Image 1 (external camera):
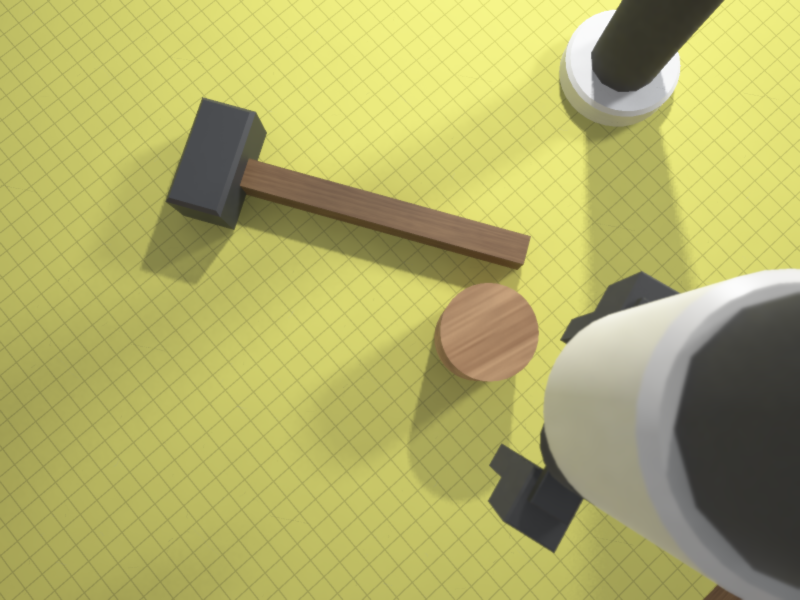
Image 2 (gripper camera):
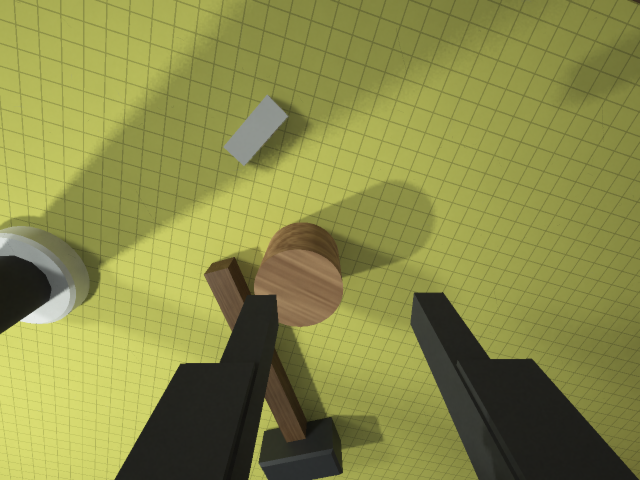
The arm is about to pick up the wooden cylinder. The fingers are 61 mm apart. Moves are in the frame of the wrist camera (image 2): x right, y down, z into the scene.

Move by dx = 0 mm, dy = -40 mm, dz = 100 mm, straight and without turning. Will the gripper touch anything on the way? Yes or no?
Yes

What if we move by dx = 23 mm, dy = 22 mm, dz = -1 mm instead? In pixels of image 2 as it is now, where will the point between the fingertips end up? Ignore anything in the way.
[395, 355]

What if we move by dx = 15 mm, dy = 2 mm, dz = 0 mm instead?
[376, 311]

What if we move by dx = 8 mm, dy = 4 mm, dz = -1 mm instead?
[362, 316]

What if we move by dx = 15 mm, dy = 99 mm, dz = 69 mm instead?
[357, 429]
